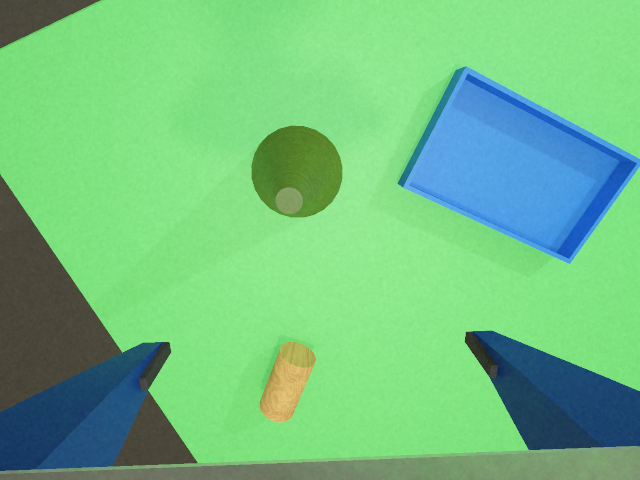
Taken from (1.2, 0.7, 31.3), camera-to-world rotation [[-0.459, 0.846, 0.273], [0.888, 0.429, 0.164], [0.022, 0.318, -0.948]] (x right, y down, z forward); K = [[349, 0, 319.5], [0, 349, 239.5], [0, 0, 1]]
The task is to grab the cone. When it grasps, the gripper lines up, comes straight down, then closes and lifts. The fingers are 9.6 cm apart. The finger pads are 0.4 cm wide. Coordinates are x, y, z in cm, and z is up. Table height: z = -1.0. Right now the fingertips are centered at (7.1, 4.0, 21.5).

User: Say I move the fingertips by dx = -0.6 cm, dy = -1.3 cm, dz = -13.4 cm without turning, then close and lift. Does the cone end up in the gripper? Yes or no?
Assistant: No
